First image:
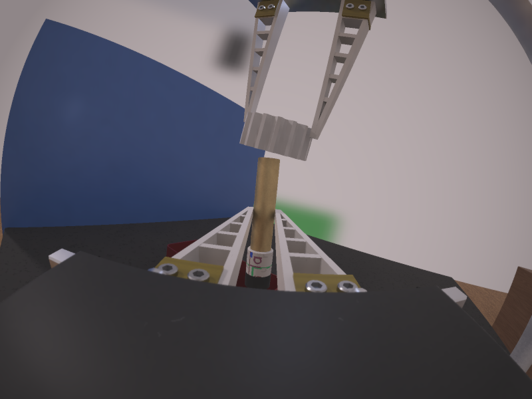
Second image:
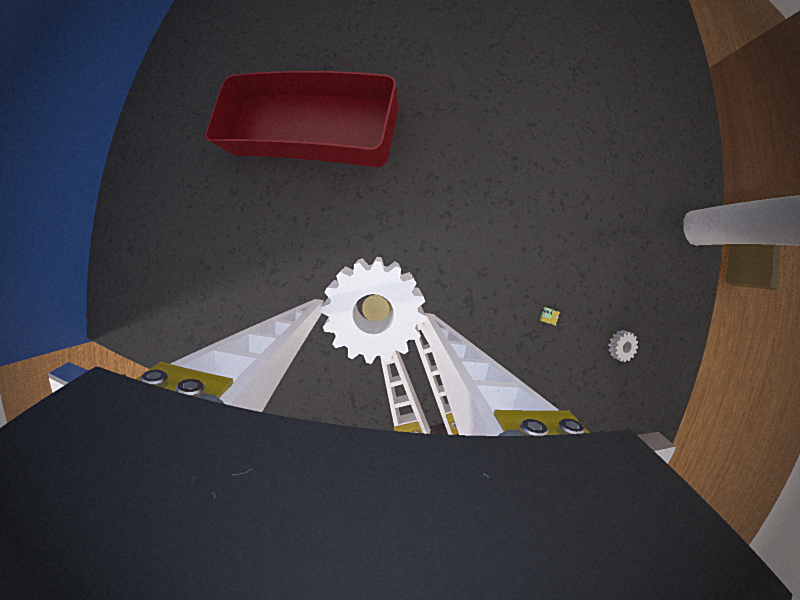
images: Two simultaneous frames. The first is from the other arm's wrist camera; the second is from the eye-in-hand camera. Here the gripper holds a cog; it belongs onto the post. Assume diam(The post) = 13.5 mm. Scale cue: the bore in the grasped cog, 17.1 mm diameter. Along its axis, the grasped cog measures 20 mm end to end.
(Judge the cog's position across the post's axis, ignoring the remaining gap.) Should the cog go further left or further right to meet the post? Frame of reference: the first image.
left
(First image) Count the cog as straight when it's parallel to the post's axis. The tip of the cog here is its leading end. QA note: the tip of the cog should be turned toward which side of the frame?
Right
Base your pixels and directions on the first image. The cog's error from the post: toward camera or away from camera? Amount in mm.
Away from camera, 3.0 mm.
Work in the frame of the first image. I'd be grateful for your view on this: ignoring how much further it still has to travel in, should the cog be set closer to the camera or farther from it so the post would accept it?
closer
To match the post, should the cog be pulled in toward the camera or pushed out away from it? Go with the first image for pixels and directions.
Pulled in
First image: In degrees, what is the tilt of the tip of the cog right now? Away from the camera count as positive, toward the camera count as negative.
+8°
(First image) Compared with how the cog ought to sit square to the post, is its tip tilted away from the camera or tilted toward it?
Away from the camera
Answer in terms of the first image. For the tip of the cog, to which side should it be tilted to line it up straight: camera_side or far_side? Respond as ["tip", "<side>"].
["tip", "camera_side"]
